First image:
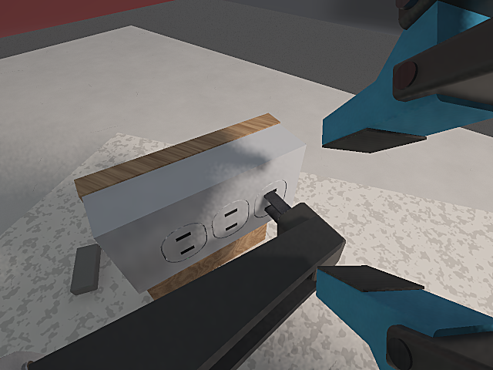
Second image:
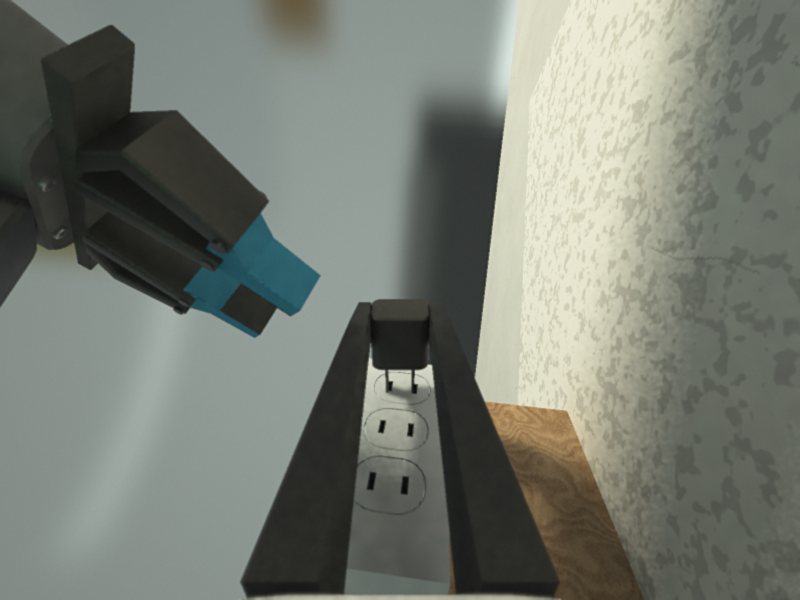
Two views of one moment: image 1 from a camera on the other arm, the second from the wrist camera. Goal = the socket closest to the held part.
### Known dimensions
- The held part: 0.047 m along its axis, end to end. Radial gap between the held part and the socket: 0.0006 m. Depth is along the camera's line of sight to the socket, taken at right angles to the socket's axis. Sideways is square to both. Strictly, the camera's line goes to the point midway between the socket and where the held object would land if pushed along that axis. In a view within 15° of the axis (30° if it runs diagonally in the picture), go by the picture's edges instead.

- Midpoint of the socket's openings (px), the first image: (270, 199)
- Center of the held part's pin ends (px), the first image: (268, 200)
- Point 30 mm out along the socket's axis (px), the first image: (305, 237)
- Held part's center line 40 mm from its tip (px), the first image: (318, 251)
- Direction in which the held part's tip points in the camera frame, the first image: [-0.56, -0.59, 0.58]
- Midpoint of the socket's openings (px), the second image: (402, 387)
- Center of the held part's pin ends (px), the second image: (400, 388)
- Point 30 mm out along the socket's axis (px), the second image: (405, 338)
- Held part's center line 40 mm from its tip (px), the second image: (400, 321)
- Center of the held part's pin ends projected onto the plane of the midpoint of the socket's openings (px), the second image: (399, 389)
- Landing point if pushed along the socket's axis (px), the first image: (268, 199)
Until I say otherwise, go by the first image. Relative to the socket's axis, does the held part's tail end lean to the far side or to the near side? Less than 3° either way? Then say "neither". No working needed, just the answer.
neither
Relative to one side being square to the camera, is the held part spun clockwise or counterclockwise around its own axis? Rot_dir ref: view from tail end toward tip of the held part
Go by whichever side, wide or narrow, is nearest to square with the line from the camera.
Clockwise
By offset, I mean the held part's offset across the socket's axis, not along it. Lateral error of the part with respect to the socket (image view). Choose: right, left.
Left
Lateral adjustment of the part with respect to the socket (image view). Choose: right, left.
Right
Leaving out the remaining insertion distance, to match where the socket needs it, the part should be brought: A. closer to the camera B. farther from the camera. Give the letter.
B
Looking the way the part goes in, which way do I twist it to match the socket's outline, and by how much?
Clockwise, 6°
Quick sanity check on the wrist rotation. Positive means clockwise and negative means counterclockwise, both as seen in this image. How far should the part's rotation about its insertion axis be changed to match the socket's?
6°
